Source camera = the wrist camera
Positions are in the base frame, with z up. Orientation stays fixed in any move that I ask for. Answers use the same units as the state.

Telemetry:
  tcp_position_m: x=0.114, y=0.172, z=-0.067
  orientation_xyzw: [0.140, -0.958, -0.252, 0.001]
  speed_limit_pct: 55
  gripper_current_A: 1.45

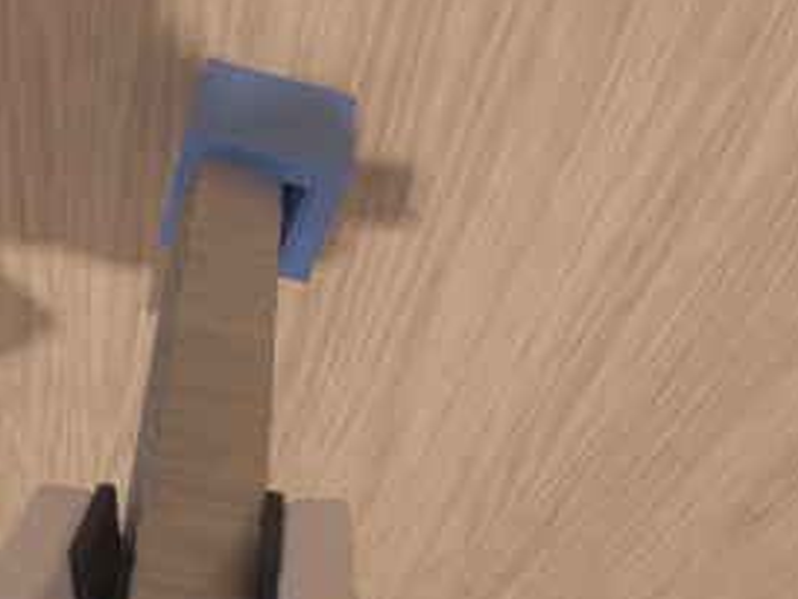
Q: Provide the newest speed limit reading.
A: 55%
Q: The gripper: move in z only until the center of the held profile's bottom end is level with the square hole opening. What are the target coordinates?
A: x=0.114, y=0.172, z=-0.068
